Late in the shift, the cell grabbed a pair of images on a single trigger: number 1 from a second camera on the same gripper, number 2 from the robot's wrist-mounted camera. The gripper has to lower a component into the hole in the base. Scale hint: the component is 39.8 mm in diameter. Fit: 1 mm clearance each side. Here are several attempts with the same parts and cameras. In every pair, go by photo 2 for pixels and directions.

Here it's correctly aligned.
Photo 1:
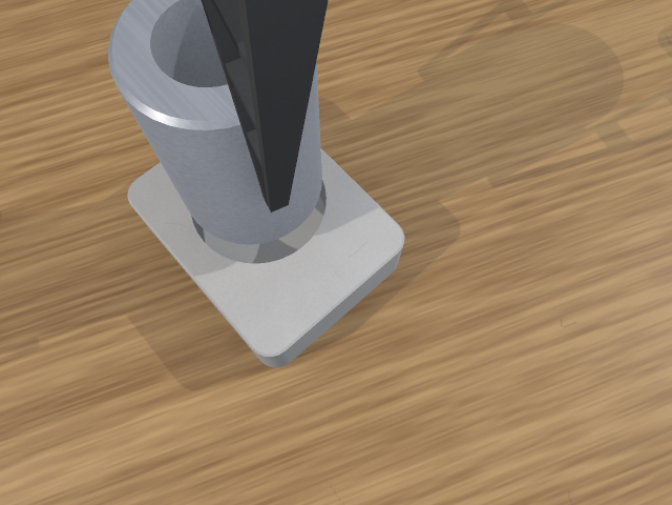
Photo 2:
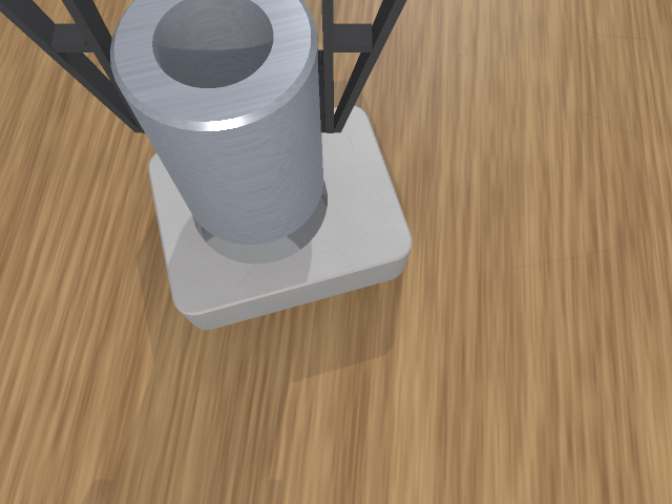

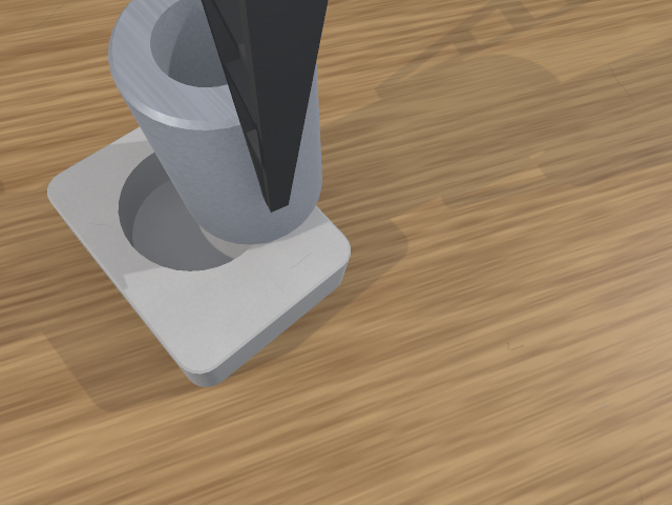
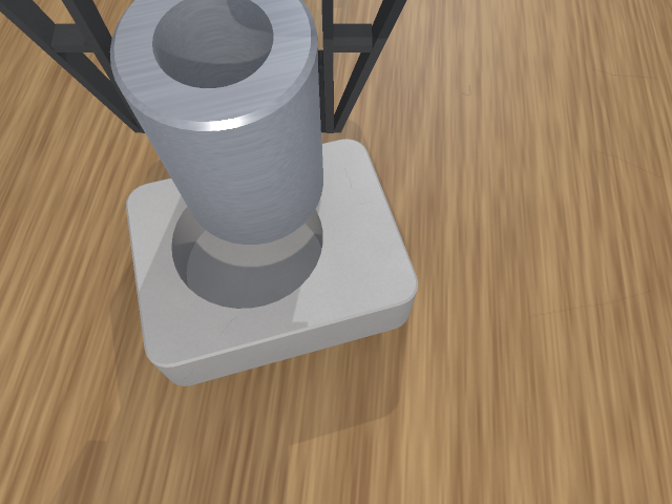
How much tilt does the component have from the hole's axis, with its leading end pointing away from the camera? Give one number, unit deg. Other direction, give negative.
+7
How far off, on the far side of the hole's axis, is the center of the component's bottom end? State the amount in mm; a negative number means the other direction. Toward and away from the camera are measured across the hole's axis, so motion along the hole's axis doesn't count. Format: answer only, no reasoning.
+16.2
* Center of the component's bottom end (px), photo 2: (254, 180)

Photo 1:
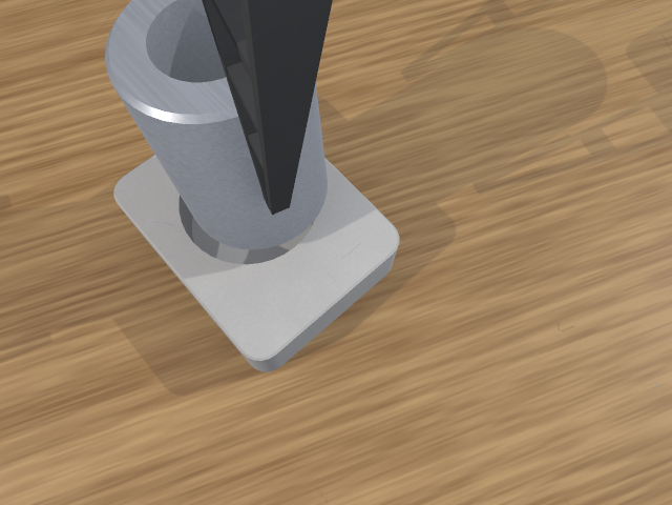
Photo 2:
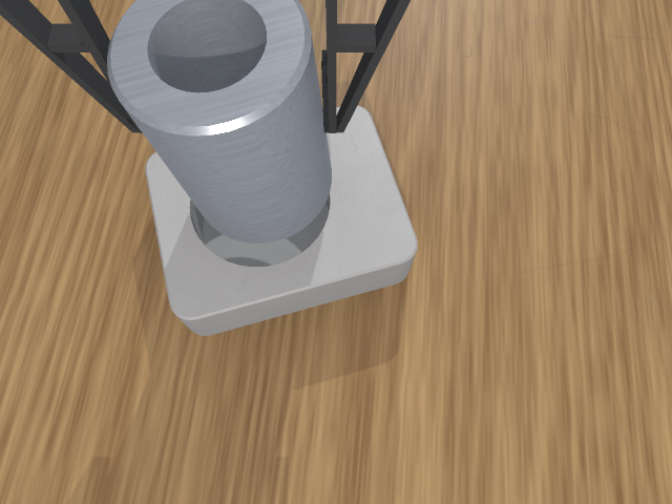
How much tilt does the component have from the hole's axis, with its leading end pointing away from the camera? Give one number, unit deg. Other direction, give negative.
+1
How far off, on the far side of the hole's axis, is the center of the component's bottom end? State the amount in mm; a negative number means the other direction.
+2.6
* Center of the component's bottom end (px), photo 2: (262, 178)
